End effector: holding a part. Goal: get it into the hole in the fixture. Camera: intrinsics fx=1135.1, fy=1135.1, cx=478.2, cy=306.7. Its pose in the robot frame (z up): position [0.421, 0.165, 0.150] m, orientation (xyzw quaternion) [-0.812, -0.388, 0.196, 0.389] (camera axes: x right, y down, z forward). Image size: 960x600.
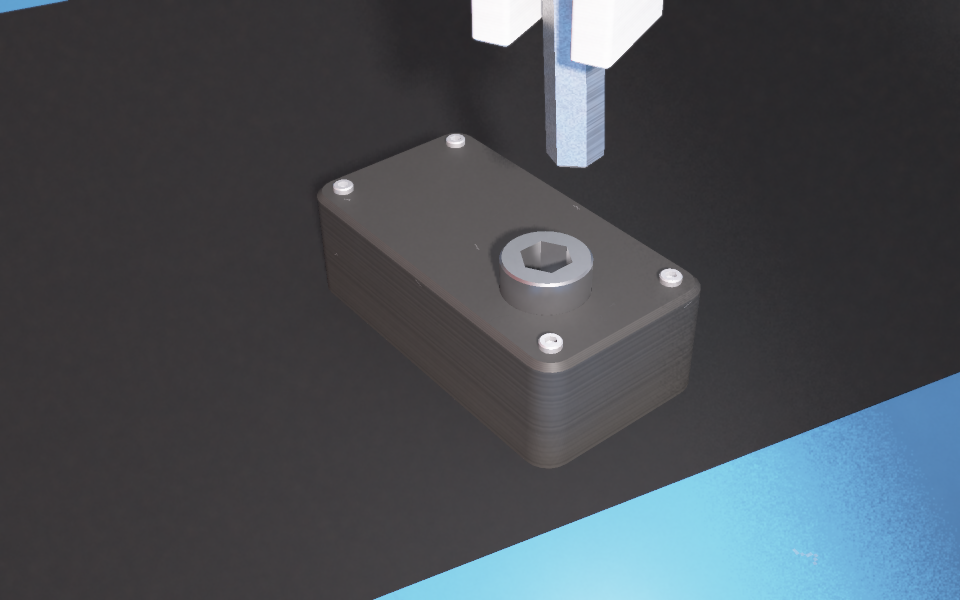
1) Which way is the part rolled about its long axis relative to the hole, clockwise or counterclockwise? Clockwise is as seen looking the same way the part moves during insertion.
Counterclockwise

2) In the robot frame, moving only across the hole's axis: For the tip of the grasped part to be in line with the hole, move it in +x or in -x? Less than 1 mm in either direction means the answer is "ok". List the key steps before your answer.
Move right ≈ -4.3 mm, along [0.68, 0.74, 0.00]
Move away from the camera ≈ 5.1 mm, along [-0.74, 0.68, 0.00]
x: -4.3 × 0.68 + 5.1 × -0.74 = -6.7 mm
=> -x

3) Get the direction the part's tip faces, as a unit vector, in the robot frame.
[0.06, 0.01, -1.00]

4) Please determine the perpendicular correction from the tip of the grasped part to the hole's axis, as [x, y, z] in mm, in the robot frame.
[-6.7, 0.3, 0.0]

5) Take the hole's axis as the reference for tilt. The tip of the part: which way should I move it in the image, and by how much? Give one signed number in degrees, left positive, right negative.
3°

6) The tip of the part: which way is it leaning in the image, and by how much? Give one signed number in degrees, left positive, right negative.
-3°

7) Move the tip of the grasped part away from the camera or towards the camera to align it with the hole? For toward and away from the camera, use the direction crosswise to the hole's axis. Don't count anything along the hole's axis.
Away

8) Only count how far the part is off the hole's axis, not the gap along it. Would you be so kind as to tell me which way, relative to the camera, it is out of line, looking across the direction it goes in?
Toward the camera

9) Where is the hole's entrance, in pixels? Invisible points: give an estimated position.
[546, 256]

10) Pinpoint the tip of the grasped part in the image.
[575, 156]

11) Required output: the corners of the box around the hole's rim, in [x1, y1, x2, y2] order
[520, 241, 571, 272]

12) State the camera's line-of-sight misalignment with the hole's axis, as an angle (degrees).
54°

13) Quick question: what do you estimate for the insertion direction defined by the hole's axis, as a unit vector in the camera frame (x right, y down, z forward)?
[0.02, 0.78, 0.62]

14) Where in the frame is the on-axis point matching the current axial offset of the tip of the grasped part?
[549, 140]

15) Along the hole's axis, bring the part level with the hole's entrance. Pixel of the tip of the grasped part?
[570, 274]

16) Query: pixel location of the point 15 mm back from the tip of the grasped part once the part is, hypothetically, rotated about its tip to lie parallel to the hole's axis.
[578, 72]

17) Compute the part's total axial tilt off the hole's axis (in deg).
3°
